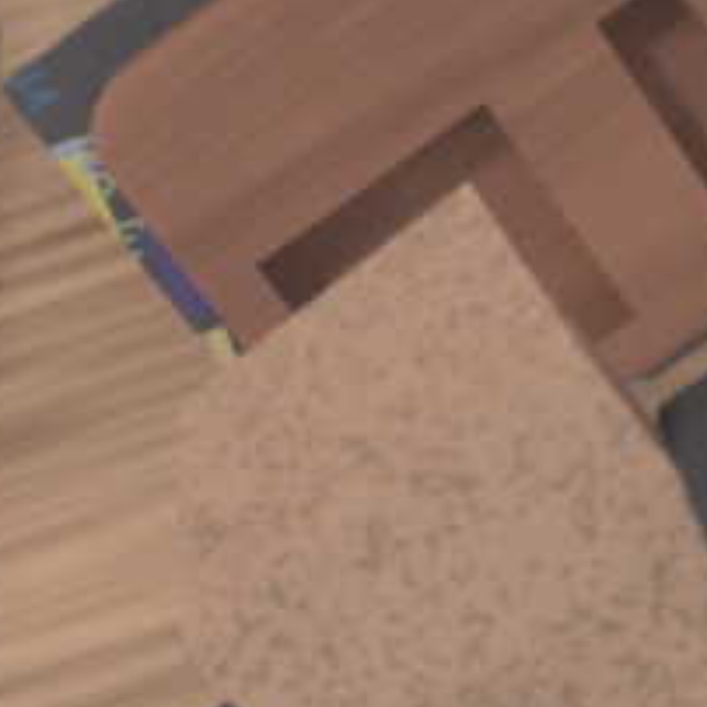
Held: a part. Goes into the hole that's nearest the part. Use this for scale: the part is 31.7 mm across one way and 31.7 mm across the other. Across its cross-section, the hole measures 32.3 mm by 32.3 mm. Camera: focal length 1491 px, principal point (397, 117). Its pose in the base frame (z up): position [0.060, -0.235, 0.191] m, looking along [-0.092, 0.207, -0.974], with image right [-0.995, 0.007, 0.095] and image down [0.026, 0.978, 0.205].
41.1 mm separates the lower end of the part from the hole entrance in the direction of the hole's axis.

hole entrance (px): (449, 291)
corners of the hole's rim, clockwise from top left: (255, 265), (484, 101), (637, 316), (416, 472)
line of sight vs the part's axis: 28°
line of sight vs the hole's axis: 20°
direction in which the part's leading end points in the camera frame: [-0.15, -0.25, 0.96]
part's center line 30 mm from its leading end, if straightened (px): (479, 594)
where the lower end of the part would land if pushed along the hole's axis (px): (388, 278)
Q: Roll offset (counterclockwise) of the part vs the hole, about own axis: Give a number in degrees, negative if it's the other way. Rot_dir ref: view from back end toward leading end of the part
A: 2
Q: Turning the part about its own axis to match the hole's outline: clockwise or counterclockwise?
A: clockwise
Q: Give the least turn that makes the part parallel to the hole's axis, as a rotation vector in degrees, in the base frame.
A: [3, 3, 0]
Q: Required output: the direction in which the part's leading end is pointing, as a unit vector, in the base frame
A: [0.05, -0.05, -1.00]
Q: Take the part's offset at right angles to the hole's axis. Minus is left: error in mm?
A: -6 mm
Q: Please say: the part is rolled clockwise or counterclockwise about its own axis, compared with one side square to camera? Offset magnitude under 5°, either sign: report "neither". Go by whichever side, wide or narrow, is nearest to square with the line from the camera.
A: counterclockwise
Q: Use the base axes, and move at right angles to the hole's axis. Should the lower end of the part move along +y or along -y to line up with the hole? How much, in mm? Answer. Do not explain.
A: +y, 2 mm
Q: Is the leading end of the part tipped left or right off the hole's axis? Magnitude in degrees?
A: left, 2°
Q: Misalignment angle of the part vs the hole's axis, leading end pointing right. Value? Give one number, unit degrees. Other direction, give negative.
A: -2
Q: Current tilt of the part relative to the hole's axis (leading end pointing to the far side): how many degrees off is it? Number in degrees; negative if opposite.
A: -3
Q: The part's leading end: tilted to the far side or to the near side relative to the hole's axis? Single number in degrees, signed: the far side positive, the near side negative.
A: -3
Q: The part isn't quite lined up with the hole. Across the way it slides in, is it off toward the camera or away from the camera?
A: toward
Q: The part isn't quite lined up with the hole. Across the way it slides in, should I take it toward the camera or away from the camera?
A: away
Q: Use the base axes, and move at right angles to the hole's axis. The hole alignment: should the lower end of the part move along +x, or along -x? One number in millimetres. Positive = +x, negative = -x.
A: -7
